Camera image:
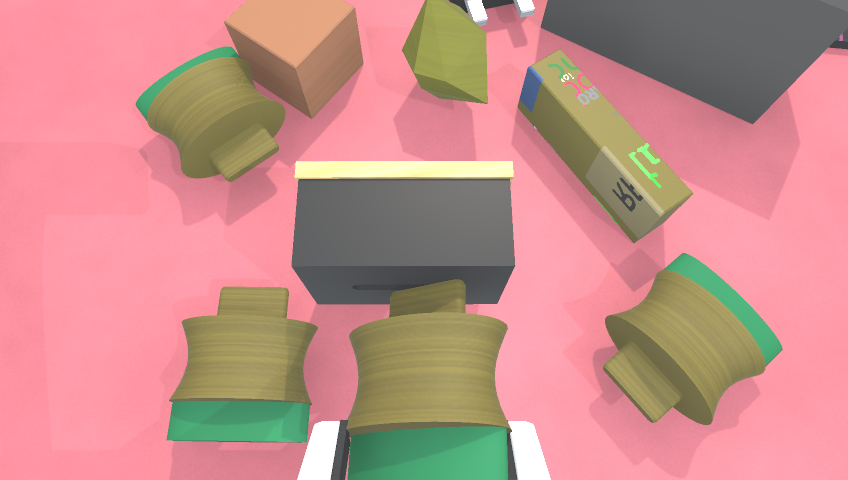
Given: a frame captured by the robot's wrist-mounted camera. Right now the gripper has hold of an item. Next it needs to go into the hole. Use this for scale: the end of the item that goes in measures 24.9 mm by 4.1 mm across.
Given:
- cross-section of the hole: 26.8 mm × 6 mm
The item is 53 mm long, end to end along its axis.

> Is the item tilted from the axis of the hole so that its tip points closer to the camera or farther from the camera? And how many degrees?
6° farther
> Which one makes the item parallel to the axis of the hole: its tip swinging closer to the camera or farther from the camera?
Closer
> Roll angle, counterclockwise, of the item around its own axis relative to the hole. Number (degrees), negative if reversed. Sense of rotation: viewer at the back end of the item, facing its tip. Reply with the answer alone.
32
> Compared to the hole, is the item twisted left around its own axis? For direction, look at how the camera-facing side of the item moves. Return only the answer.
Yes
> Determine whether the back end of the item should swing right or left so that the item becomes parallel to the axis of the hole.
Right
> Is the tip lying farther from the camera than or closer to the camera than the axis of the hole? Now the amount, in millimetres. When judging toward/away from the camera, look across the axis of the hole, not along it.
4 mm closer
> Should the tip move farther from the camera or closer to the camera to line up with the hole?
Farther
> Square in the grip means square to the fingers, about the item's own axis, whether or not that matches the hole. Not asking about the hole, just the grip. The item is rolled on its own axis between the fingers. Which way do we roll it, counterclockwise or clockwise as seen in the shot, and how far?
Clockwise, 32°
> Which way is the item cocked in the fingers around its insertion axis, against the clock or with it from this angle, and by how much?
Against the clock, 32°
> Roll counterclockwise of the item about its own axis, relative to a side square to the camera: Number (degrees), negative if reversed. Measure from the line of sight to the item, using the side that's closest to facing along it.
32
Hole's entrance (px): x=397, y=287
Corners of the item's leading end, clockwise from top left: x=390, y=292, x=458, y=278, x=464, y=283, x=397, y=296
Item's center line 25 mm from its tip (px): x=424, y=373
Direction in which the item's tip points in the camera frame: [0.02, -0.90, 0.44]
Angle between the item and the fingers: 35°
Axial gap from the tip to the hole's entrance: 1 mm
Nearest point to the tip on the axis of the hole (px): x=397, y=291
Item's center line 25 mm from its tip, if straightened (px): x=427, y=375
